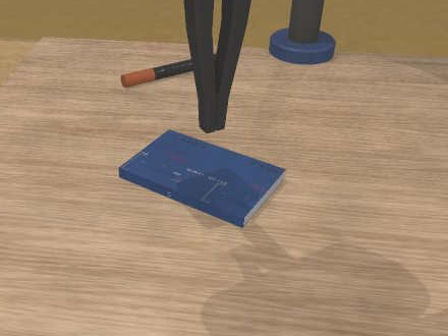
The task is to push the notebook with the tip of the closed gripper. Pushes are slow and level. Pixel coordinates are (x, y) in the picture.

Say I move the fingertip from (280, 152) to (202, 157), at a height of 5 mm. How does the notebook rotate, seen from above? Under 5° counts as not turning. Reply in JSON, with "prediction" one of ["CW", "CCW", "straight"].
{"prediction": "CCW"}
